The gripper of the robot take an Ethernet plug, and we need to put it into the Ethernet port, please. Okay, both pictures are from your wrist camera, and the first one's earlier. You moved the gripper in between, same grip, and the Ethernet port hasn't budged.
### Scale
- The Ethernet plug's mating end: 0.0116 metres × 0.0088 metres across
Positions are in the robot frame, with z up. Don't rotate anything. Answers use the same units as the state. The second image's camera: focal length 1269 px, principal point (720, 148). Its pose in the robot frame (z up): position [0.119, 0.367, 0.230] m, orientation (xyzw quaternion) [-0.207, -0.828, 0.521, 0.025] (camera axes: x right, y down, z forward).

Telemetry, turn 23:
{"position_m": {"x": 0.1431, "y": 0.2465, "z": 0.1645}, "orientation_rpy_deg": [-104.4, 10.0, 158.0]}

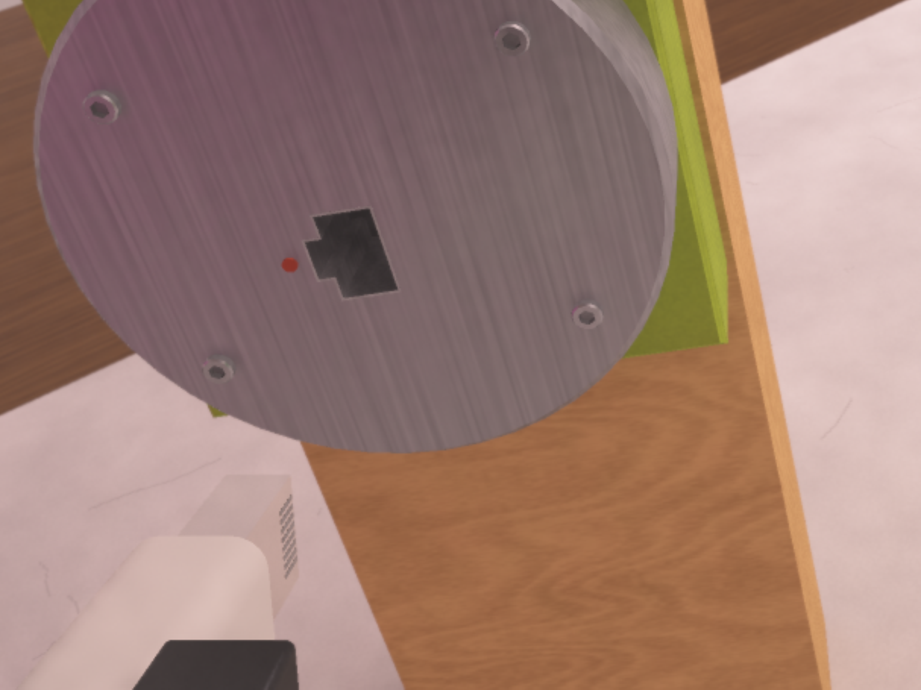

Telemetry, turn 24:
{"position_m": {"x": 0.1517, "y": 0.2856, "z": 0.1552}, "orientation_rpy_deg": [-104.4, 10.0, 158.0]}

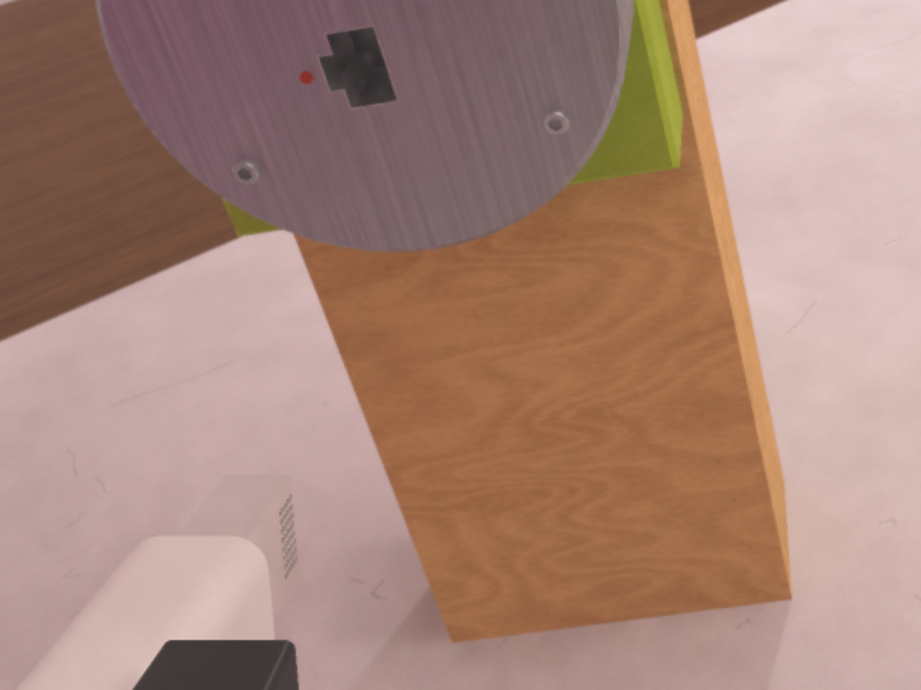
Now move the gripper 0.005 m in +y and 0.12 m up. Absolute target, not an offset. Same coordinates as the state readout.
{"x": 0.1517, "y": 0.2906, "z": 0.2752}

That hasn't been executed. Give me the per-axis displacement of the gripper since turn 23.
{"x": 0.0086, "y": 0.0391, "z": -0.0093}
